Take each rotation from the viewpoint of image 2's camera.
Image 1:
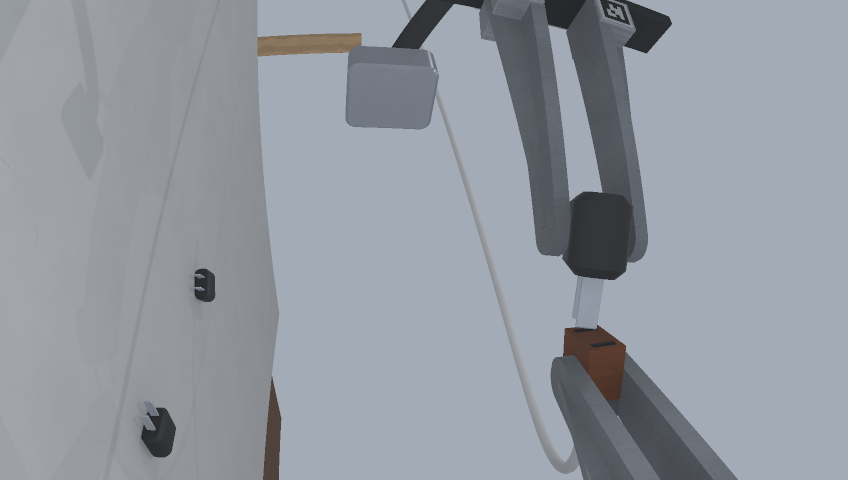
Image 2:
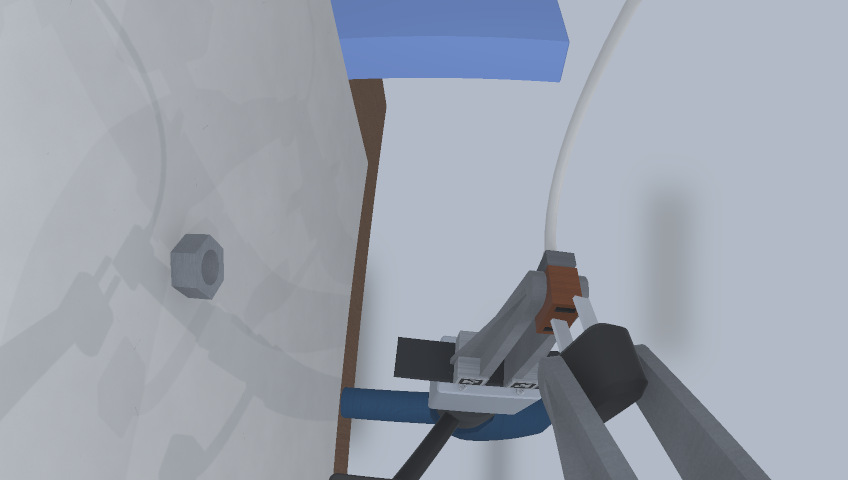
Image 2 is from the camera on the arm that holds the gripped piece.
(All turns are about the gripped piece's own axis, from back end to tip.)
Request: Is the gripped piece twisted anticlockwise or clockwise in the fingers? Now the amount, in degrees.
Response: clockwise, 24 degrees

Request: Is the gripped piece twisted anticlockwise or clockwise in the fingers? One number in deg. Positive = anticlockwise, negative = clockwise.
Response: -24
